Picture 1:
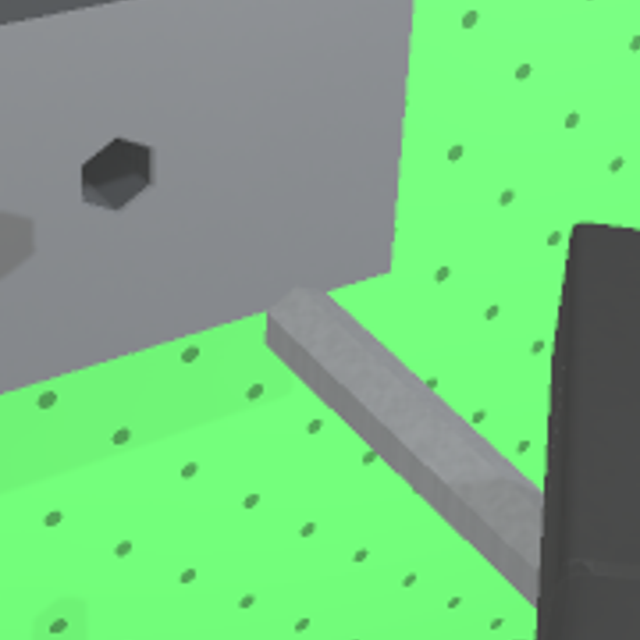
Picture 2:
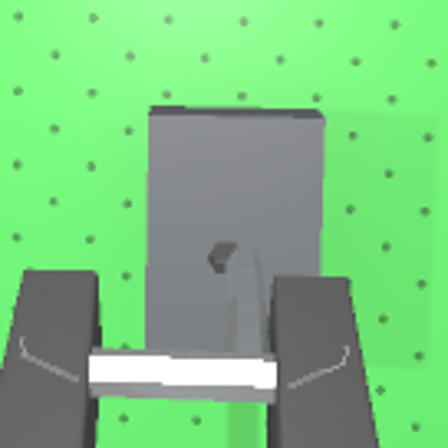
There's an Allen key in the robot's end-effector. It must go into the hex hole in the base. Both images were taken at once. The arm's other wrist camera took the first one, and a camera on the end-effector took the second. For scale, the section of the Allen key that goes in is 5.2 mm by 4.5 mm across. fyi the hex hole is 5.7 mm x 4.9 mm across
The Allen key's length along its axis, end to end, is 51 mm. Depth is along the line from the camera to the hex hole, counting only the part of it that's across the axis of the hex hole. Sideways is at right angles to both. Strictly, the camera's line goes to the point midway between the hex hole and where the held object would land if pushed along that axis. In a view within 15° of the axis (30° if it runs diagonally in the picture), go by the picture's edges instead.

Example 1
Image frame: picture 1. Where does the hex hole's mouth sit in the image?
[118, 176]

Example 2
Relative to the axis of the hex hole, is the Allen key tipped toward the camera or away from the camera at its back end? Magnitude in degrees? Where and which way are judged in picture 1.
toward, 1°

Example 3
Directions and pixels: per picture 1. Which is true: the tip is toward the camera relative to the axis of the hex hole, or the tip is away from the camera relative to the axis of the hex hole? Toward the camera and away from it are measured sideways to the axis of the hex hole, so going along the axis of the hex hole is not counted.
away

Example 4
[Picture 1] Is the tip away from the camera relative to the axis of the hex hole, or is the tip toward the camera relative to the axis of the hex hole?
away

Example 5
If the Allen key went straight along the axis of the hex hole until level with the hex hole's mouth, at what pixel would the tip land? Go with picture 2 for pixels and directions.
[239, 237]

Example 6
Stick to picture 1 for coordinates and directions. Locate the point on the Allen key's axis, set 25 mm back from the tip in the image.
[528, 539]

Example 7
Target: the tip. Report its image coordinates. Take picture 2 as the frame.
[243, 262]

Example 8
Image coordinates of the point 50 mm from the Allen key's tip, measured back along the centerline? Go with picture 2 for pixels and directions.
[250, 382]

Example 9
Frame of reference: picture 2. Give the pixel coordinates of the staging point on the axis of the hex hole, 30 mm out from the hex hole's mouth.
[232, 314]

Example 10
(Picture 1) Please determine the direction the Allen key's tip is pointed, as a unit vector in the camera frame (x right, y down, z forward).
[-0.64, -0.57, 0.51]

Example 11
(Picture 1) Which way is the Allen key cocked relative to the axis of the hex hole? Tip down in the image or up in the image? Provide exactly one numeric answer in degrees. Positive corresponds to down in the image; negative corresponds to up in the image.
1

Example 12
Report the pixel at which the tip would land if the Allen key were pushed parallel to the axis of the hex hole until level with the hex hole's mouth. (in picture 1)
[166, 190]

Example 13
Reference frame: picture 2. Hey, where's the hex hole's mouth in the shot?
[226, 259]

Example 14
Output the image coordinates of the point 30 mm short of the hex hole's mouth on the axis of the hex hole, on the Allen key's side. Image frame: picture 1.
[372, 432]

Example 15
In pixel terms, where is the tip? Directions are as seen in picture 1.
[293, 316]

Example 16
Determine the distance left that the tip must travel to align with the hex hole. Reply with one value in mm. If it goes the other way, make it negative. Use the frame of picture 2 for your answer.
2.1

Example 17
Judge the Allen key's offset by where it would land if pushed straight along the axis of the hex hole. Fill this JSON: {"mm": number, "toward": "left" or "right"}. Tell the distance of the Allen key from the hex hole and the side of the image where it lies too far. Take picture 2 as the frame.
{"mm": 2.1, "toward": "right"}
